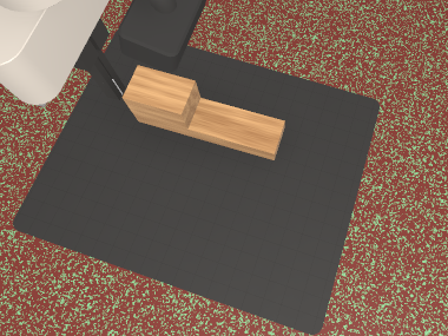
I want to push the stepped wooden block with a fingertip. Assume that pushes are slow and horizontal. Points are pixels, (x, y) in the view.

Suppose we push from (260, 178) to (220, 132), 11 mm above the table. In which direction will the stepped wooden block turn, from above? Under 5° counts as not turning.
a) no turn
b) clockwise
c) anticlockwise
c
